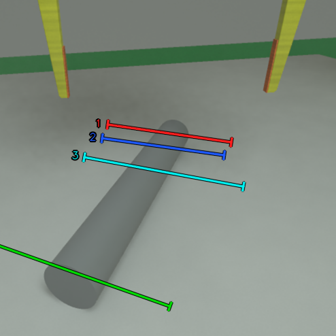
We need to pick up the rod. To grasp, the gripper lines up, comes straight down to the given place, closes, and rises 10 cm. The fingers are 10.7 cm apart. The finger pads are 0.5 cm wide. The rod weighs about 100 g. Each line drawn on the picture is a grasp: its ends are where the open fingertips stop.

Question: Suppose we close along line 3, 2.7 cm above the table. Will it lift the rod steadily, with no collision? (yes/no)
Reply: no
